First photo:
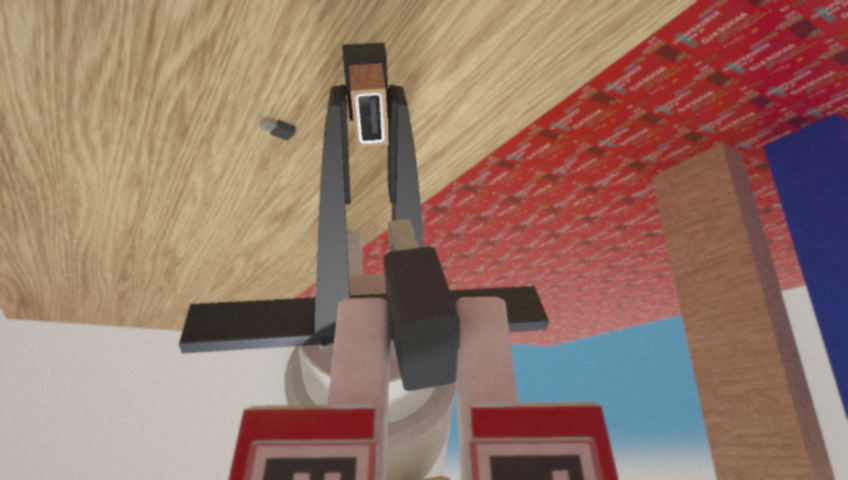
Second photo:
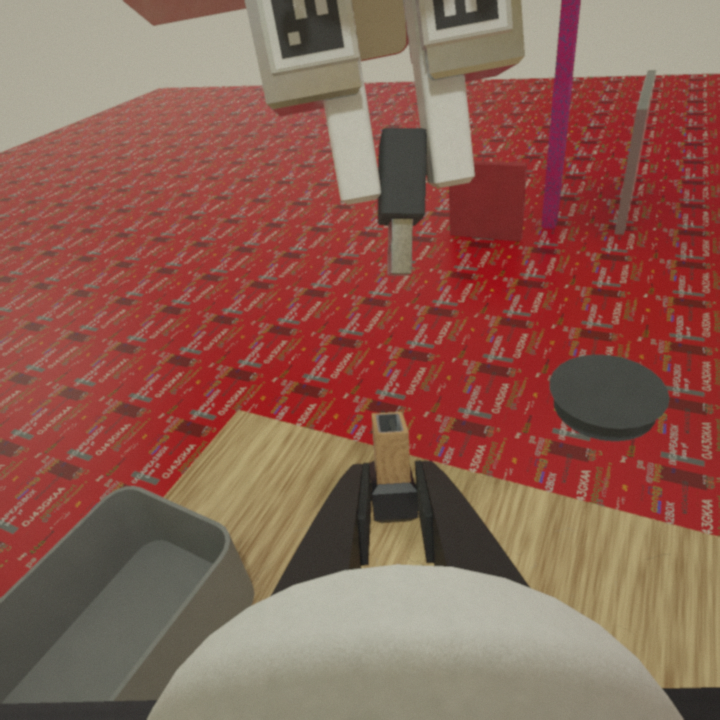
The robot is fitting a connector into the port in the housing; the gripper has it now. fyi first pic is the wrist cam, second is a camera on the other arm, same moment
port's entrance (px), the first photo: [370, 118]
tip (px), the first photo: [399, 243]
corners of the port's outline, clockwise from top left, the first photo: [357, 96], [379, 94], [382, 140], [361, 141]
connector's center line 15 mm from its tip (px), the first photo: [413, 292]
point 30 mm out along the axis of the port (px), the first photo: [378, 196]
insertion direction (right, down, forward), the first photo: [-0.13, -0.69, 0.71]
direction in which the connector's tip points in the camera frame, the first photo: [-0.20, -0.59, 0.78]
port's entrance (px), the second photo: [389, 422]
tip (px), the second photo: [398, 275]
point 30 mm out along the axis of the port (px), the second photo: [383, 306]
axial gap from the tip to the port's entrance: 37.8 mm
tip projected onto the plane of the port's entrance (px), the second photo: [405, 430]
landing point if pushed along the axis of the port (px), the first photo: [385, 139]

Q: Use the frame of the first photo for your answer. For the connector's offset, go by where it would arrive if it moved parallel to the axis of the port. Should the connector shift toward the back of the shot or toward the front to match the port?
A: Toward the front

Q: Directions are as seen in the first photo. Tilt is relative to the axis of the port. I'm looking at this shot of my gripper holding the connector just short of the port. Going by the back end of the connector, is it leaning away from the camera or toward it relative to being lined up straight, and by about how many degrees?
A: Toward the camera, 7°

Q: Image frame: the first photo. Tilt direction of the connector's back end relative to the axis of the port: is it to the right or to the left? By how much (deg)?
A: right, 4 deg

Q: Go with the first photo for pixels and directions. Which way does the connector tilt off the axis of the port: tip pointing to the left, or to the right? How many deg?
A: left, 4 deg
